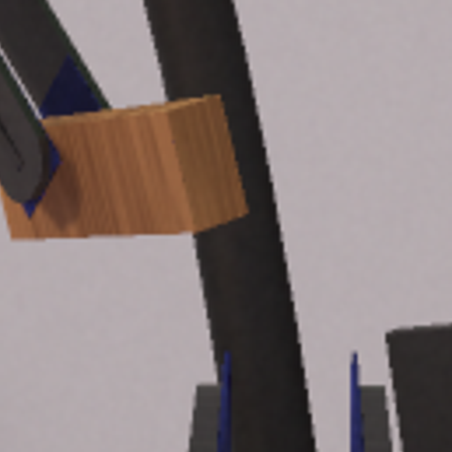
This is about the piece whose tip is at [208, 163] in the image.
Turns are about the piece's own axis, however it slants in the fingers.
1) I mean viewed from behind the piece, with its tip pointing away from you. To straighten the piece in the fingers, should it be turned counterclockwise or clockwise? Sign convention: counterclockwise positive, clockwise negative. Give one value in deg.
13
